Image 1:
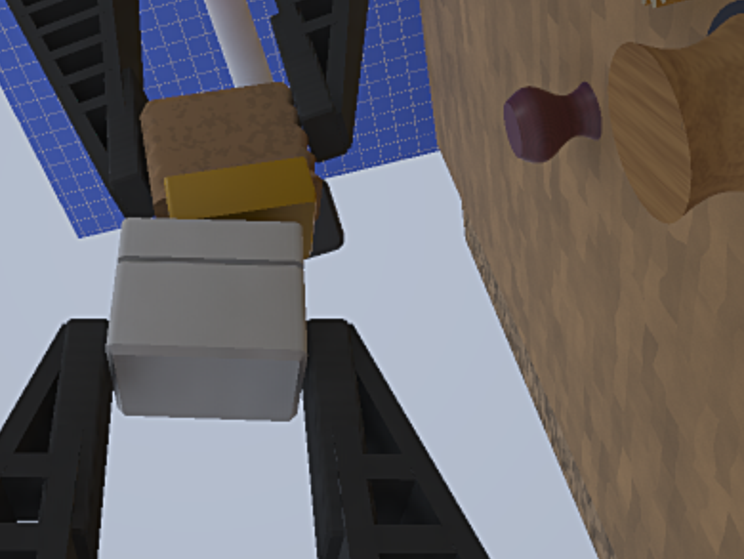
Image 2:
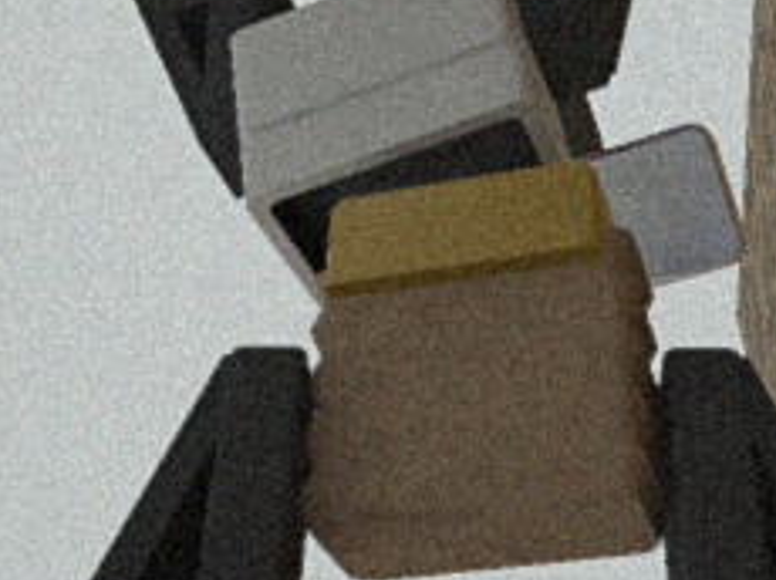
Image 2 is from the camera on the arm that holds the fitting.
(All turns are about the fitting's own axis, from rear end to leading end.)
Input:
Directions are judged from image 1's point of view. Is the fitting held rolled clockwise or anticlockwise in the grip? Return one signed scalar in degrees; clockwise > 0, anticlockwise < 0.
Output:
16
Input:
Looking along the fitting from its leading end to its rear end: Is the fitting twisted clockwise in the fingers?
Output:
yes
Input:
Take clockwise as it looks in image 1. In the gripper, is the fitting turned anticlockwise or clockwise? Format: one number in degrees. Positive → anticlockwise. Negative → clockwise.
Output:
-16
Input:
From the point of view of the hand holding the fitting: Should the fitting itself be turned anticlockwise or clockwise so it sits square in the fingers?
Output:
clockwise
